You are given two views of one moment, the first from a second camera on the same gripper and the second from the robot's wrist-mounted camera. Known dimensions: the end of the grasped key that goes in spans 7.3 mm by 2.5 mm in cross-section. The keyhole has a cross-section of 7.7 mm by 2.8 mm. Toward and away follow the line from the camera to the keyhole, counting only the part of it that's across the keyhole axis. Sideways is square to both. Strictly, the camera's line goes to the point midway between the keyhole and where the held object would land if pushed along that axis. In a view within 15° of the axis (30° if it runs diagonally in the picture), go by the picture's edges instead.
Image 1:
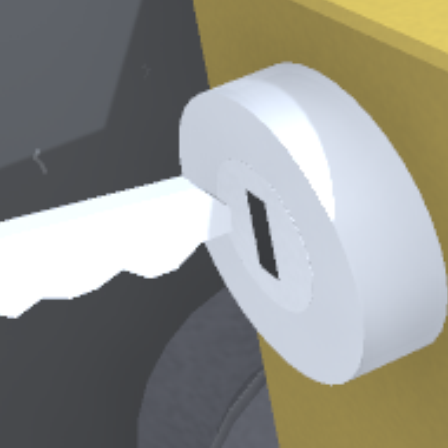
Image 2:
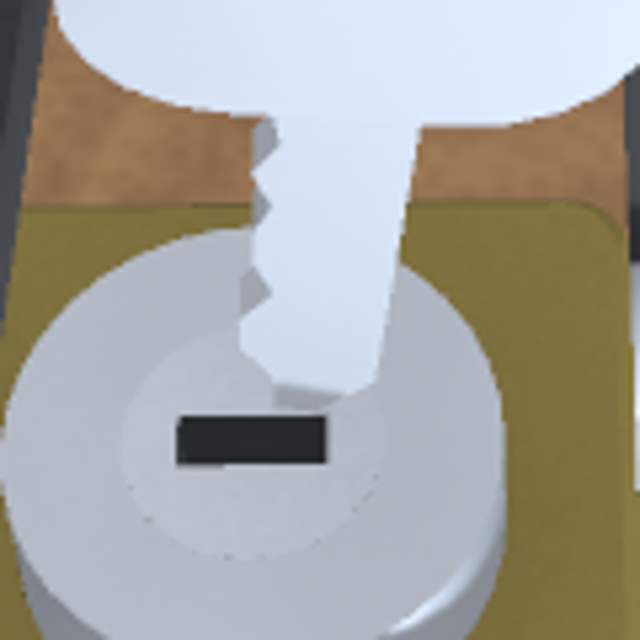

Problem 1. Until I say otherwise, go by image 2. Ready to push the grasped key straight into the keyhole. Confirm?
No. Swing the grasped key's rear end 7.2° left, pivoting on its leading end. Shift the grasped key 2.5 mm left and 1.2 mm closer to the camera. Then slide it straight in.
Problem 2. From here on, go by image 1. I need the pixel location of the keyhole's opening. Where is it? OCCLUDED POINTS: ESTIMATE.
(262, 234)
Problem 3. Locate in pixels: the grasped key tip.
(223, 213)
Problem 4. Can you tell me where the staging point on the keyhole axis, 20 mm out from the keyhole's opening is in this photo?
(58, 319)
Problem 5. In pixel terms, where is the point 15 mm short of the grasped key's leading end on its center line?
(66, 254)
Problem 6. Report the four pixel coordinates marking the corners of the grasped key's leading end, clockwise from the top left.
(214, 195), (230, 207), (231, 231), (215, 218)
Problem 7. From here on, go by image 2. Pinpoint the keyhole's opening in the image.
(252, 440)
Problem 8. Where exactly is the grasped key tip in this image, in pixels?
(297, 387)
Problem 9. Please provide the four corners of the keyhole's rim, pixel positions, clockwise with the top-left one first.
(177, 417), (329, 414), (328, 464), (175, 466)
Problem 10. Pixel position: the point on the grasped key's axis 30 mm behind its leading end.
(348, 38)
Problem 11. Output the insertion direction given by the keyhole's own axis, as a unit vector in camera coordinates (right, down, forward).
[0.00, 0.64, 0.77]
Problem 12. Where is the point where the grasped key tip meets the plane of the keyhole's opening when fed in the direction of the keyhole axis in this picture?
(299, 413)
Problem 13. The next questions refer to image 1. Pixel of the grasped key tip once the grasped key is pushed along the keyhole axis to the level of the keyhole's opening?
(247, 203)
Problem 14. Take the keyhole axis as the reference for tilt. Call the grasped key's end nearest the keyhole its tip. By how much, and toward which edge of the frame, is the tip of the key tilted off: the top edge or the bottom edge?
6.3° toward the bottom edge
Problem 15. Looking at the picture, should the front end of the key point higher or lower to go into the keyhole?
higher
